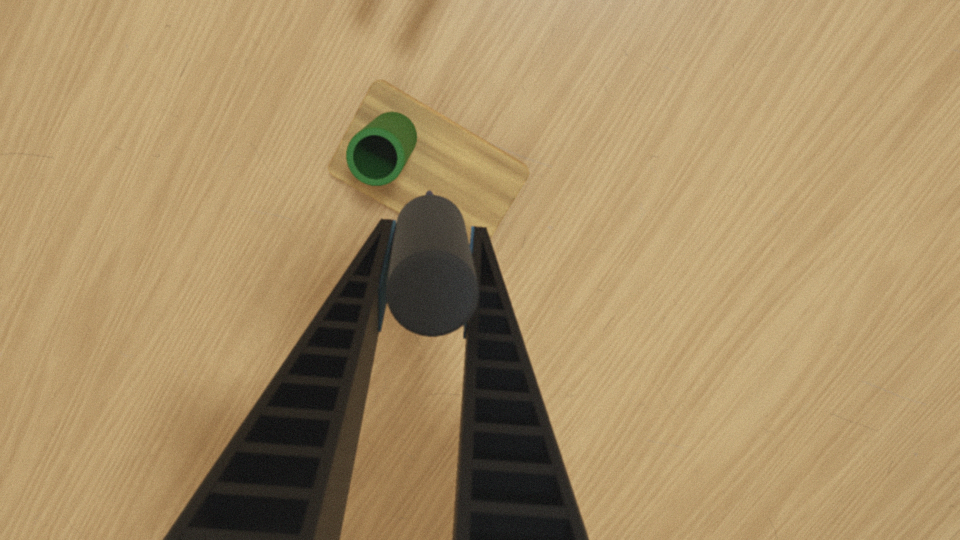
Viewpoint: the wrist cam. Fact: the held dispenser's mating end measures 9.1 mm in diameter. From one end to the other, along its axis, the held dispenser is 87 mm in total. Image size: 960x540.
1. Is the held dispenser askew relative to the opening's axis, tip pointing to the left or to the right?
left
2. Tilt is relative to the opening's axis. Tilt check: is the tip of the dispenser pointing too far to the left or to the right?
left
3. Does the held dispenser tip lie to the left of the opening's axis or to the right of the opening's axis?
right
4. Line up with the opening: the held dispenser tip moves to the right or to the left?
left
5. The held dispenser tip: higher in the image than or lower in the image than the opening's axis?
lower
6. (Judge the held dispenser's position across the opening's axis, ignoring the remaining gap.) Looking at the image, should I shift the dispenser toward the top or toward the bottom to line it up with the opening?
Shift it toward the top of the image.
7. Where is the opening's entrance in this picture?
[375, 157]
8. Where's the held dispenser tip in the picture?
[429, 193]
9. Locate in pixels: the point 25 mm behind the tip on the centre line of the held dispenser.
[430, 213]
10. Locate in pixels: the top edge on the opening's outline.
[374, 135]
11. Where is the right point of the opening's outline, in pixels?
[397, 157]
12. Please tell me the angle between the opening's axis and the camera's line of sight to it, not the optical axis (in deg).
12
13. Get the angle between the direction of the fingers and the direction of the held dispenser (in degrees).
20
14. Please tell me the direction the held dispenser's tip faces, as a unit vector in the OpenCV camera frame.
[-0.07, -0.30, 0.95]
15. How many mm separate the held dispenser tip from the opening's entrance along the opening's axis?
Can't tell exactly when looking along the axis: roughly 0 to 13 mm. A side view would settle it.
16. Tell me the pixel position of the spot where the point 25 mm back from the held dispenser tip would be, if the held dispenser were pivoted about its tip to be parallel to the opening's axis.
[423, 213]
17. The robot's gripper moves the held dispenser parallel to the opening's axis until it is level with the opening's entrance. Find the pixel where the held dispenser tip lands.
[430, 189]
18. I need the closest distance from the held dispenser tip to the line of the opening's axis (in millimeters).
18.3
